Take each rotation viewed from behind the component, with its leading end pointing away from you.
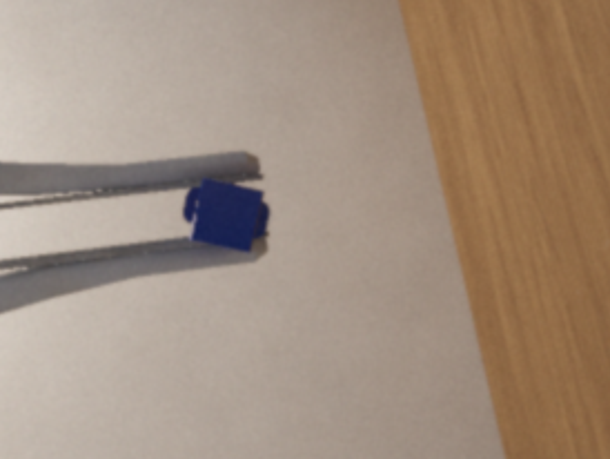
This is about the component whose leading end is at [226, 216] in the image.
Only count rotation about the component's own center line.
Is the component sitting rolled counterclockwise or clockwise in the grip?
counterclockwise
